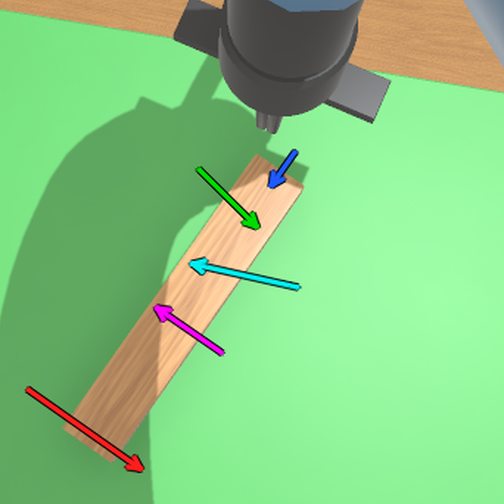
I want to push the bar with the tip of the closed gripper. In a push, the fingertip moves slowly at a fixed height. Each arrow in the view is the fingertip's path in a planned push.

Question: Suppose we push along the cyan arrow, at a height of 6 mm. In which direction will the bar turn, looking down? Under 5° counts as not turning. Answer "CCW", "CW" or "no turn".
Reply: CCW

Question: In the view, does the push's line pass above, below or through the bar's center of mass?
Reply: Above it

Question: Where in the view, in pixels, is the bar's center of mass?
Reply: (185, 307)
